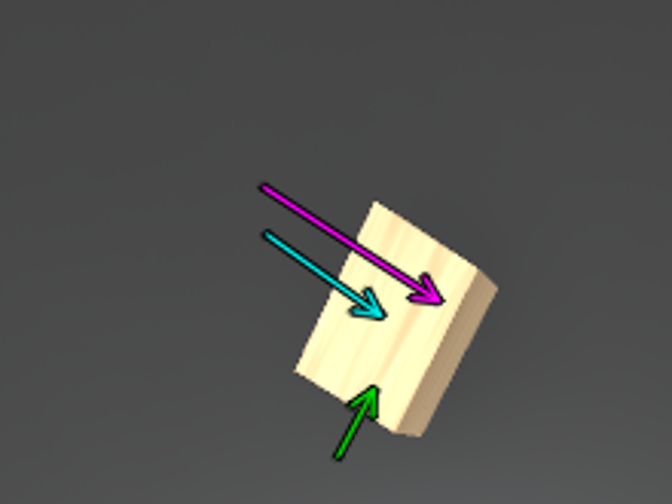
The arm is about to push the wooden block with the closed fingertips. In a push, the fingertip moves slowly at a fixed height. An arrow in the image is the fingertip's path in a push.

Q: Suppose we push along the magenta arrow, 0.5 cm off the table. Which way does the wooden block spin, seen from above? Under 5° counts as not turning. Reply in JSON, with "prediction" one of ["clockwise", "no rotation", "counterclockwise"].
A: {"prediction": "clockwise"}
